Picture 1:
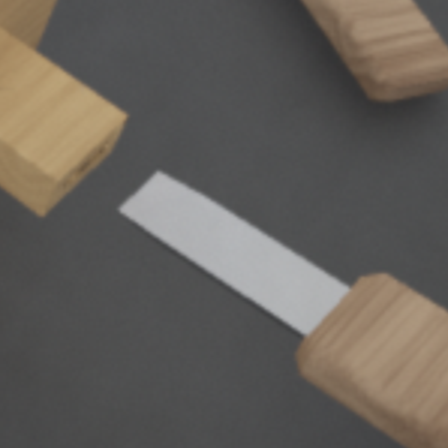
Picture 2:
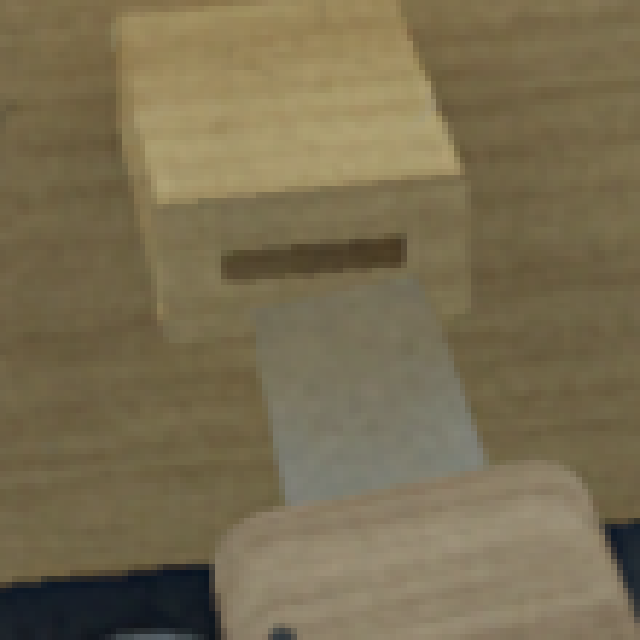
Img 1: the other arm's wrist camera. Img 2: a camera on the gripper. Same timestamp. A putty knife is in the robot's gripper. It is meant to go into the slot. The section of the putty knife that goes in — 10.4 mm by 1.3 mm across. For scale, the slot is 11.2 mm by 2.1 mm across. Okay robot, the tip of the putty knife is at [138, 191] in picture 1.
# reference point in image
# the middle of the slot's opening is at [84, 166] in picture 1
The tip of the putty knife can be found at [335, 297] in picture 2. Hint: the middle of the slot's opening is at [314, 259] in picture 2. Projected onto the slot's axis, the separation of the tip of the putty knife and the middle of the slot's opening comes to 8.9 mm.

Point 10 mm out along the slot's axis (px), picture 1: [139, 205]
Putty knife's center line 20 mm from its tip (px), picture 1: [255, 268]
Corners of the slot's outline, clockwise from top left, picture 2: [221, 252], [405, 234], [407, 265], [222, 283]
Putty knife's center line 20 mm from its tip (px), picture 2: [375, 445]
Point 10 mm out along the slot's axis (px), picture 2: [339, 342]
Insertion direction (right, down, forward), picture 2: [-0.04, -0.40, 0.91]
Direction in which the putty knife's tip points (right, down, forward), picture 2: [0.01, -0.30, 0.95]
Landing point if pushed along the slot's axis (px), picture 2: [313, 224]
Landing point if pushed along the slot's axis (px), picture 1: [89, 157]
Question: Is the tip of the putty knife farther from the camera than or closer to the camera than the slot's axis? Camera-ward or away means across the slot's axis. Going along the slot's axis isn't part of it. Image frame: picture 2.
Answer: Closer
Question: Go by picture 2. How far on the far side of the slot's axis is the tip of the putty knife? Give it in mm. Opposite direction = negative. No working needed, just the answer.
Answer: -2
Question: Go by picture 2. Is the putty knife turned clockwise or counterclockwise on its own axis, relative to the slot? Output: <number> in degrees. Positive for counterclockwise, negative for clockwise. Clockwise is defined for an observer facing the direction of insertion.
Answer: 8
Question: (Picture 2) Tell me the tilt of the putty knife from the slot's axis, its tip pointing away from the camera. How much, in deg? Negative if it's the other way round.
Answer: 7
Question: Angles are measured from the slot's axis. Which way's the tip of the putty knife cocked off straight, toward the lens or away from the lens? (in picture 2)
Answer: Away
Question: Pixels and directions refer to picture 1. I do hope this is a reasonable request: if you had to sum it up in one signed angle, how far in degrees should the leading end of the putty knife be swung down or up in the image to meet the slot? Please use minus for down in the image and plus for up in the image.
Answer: +3°
